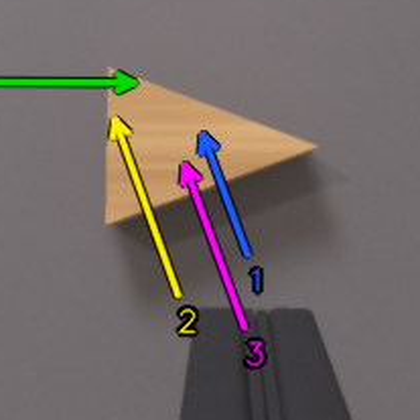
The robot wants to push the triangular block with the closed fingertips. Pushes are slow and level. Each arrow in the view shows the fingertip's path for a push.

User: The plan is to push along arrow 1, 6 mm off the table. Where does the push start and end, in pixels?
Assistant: From [247, 254] to [203, 135]

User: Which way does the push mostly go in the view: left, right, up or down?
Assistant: up

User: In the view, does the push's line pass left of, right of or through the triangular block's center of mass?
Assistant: Right of it

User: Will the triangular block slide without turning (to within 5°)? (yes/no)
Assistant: no
